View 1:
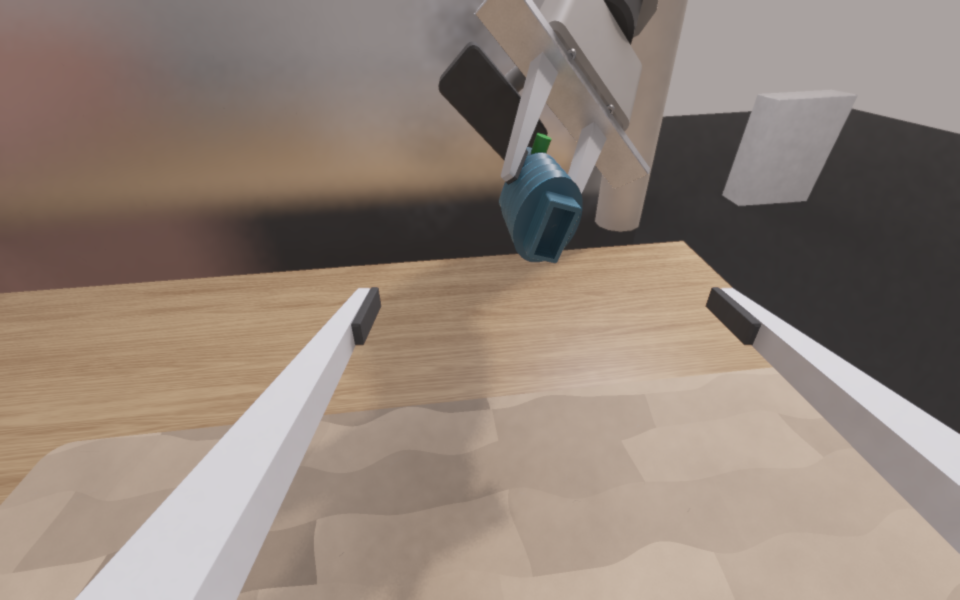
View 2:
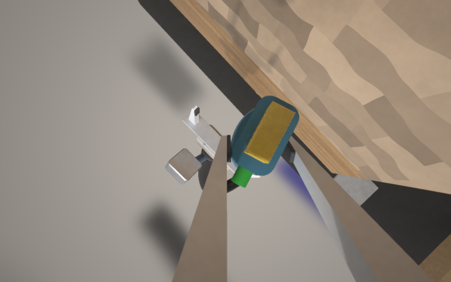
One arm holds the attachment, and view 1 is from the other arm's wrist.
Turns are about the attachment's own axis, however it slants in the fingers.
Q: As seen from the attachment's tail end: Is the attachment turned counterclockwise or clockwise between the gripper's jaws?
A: clockwise
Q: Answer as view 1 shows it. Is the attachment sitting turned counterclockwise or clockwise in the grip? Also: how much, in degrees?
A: counterclockwise, 29 degrees
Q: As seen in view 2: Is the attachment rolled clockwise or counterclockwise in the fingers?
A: clockwise
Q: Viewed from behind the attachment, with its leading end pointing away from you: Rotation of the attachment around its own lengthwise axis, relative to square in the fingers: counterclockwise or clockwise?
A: clockwise
